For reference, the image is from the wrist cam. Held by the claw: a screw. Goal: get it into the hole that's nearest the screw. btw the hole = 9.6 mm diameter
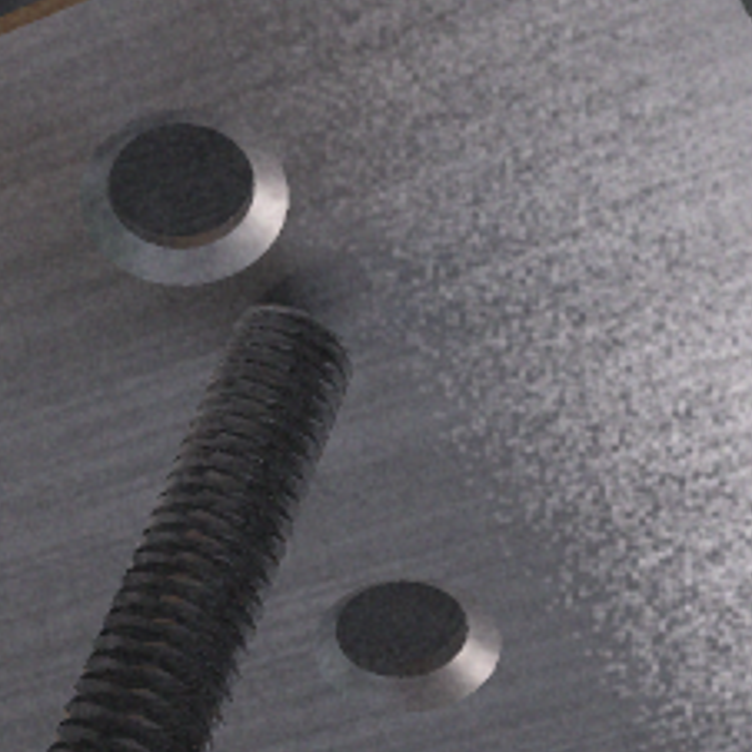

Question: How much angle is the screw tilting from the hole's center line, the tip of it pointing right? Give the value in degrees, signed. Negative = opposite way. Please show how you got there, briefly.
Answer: Tip at [295, 341]
20 mm back along its center line: [182, 620]
If it were straight, that would be at [355, 584]
The difference has a component of 178.8 px left
At about 18.64 px/mm, that's 178.8 / 18.64 = 9.6 mm
Its tail end leans asin(9.6 / 20) = 29° that way, so its tip points right
So: 29

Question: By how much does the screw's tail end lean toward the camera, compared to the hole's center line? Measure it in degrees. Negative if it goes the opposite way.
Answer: -14

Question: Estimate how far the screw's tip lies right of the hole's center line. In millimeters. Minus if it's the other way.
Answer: 5.2

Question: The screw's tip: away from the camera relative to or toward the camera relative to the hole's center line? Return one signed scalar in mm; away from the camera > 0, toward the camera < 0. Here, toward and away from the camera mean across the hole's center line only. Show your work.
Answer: Tip at [295, 341], hole at [183, 199]
Gap along the axis ≈ 2.1 mm
Pushed straight in, it lands at [290, 322]
Its miss has a component of 138.2 px away from the camera
Scale that way ≈ 12.91 px/mm
Offset = 138.2 / 12.91 = 10.7 mm
So: 10.7

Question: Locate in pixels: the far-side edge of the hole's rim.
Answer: [196, 260]
